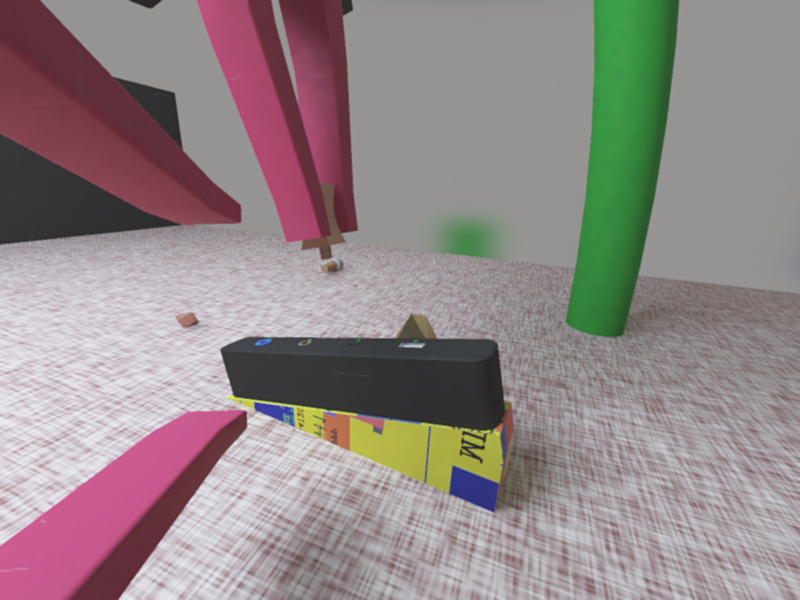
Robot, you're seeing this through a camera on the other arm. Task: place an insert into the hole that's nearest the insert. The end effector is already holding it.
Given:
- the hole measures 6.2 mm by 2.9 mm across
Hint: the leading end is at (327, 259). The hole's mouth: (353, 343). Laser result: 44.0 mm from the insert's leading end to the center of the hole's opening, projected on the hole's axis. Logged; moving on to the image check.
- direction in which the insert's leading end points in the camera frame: [0.17, 0.97, 0.20]
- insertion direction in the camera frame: [0.16, 0.96, 0.22]
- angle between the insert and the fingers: 1.6°
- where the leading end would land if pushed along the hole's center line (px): (345, 345)

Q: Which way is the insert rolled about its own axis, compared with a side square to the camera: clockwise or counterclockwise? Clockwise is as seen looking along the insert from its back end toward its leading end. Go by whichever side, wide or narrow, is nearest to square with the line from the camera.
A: clockwise

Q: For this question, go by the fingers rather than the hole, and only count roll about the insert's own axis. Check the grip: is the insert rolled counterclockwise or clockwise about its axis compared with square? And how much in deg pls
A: Unclear from this view: somewhere between 3.0° clockwise and 36.0° counterclockwise. A closer look or another angle would help.

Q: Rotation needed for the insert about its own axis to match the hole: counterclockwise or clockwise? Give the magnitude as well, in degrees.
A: Unclear from this view: probably between 10.0° clockwise and 29.0° counterclockwise. I'd look again from closer, or from another side.
